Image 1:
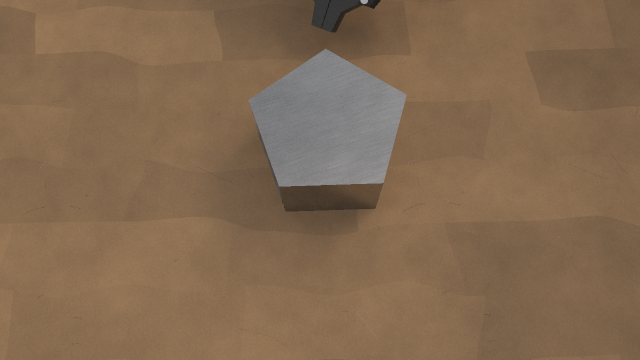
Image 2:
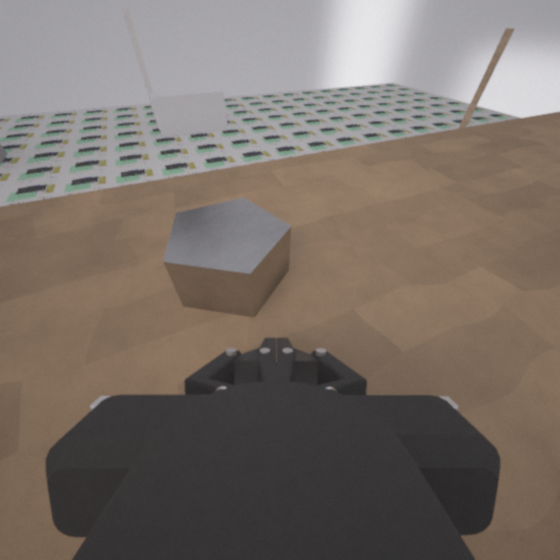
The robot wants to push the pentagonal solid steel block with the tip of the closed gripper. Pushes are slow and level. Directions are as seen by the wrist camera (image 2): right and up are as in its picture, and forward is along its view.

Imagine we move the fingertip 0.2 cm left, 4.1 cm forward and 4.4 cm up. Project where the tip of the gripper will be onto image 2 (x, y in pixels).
[273, 270]

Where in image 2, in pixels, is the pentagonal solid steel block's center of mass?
[230, 255]

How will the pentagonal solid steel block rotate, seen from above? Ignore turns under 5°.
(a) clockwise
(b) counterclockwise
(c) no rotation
b
